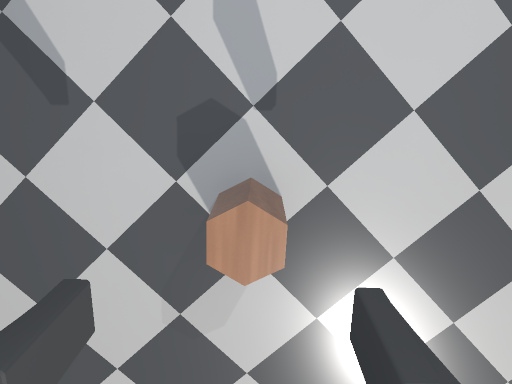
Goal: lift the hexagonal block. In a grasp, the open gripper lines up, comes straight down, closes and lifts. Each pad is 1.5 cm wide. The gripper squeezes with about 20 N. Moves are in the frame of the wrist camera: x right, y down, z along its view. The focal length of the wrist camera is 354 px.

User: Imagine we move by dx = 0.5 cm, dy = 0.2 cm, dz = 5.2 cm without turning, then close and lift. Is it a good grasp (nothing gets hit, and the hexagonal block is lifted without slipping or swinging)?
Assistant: No.

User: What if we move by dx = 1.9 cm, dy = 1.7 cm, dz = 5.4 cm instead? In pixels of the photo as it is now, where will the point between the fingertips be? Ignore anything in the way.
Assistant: (274, 307)

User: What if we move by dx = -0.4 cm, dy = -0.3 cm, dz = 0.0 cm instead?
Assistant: (207, 301)

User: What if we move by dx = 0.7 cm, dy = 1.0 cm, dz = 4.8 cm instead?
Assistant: (248, 295)

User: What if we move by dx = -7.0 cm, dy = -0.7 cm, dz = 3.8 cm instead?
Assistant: (60, 261)

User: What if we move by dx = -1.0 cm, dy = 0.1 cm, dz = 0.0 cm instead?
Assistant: (187, 313)

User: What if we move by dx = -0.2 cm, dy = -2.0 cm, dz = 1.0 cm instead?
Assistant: (219, 239)
